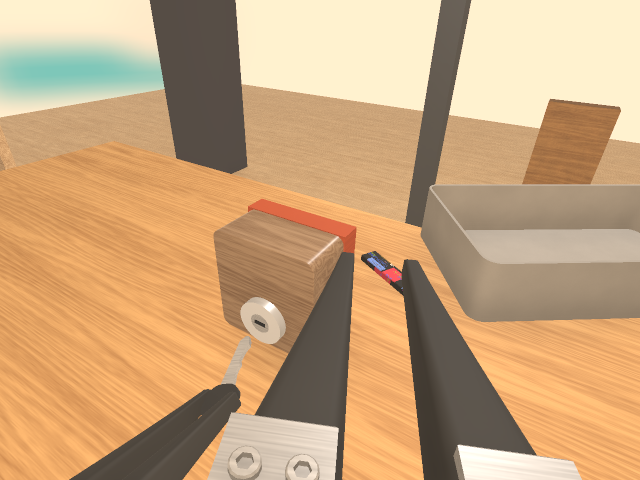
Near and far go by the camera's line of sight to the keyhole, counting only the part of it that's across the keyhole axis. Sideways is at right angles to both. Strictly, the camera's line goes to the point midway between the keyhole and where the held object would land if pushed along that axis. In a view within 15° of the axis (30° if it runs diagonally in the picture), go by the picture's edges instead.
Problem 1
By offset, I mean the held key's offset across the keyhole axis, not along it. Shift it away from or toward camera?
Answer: Away
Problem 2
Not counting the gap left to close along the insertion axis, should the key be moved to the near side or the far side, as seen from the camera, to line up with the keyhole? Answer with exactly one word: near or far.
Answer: far
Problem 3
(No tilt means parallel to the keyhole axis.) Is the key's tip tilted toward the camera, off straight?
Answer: No.
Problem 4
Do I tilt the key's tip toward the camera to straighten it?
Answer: Yes.
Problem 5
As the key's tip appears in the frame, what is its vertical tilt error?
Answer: Tip tilted up
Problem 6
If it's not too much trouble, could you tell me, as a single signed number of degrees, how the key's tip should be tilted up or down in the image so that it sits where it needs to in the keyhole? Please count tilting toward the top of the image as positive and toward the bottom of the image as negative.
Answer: -20°
